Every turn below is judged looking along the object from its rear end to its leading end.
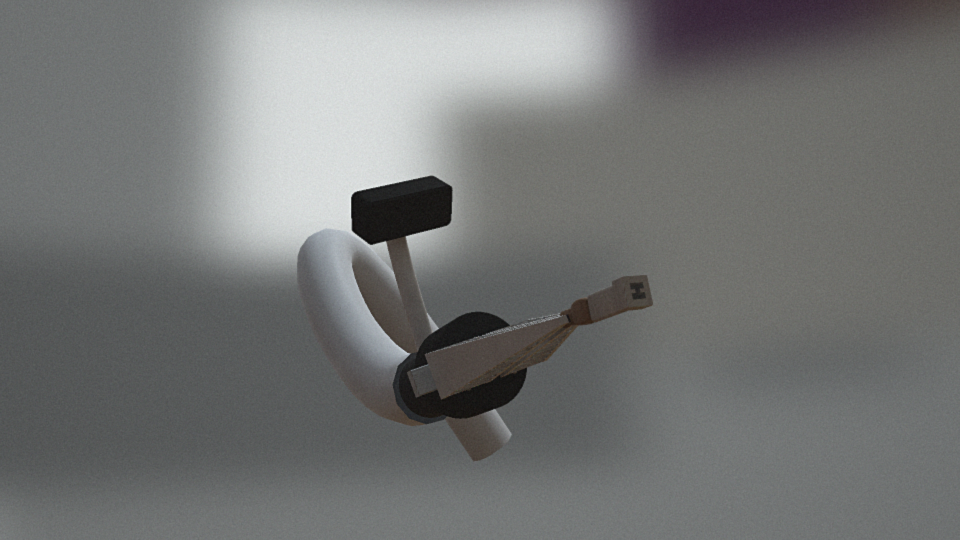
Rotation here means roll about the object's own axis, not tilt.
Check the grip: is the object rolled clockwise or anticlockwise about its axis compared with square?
anticlockwise
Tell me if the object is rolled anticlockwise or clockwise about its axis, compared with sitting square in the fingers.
anticlockwise
